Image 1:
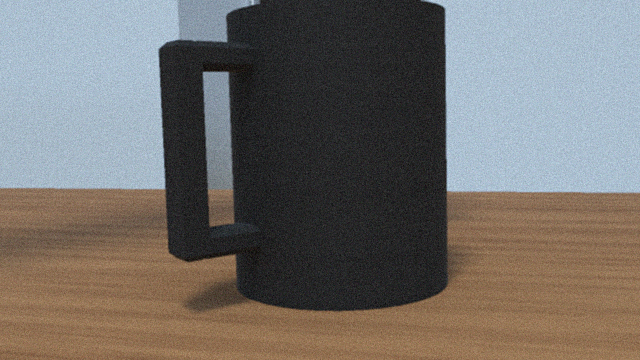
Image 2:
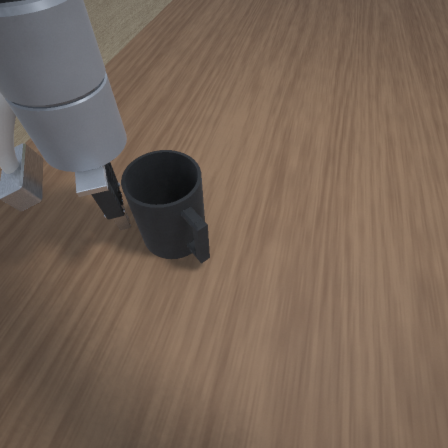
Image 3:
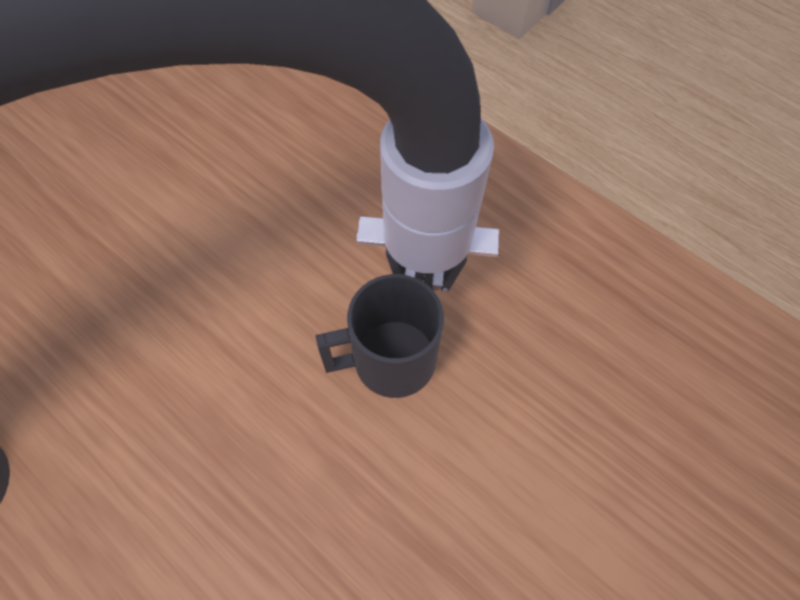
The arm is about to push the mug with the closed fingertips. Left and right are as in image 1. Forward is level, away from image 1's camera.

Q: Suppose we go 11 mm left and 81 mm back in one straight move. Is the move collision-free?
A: No.
